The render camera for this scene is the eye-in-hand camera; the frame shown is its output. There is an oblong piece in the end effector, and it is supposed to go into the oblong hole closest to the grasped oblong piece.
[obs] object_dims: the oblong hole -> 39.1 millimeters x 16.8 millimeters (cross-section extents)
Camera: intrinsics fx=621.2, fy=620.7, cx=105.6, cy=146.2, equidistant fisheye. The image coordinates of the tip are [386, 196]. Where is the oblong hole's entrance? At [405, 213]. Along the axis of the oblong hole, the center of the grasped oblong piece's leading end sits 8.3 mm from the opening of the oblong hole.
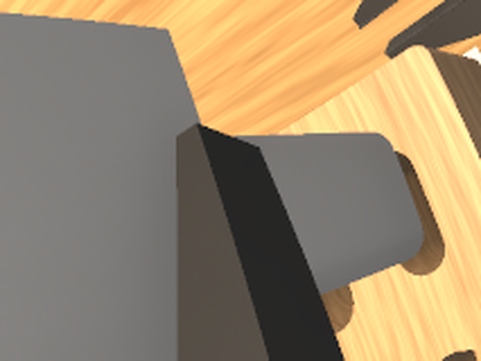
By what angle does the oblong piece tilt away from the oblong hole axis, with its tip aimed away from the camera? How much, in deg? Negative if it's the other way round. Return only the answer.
-2
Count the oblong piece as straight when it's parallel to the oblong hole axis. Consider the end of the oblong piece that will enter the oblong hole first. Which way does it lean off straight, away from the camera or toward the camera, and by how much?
Toward the camera, 2°
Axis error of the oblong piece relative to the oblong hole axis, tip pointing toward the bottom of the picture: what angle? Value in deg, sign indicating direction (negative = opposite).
+1
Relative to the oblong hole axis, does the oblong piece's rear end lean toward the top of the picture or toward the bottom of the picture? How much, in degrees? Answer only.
Up, 1°
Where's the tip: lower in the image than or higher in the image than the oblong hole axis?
Higher
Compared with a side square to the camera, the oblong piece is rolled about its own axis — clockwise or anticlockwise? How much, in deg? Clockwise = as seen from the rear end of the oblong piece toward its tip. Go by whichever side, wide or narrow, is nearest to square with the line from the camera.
Anticlockwise, 11°
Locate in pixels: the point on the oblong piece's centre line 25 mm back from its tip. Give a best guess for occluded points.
[341, 205]
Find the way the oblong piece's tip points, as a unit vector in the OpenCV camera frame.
[0.81, -0.03, 0.59]
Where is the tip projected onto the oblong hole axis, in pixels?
[394, 217]
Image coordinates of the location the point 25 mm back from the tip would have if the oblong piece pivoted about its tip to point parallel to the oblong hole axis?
[344, 207]
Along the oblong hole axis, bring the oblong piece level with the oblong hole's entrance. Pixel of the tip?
[398, 192]
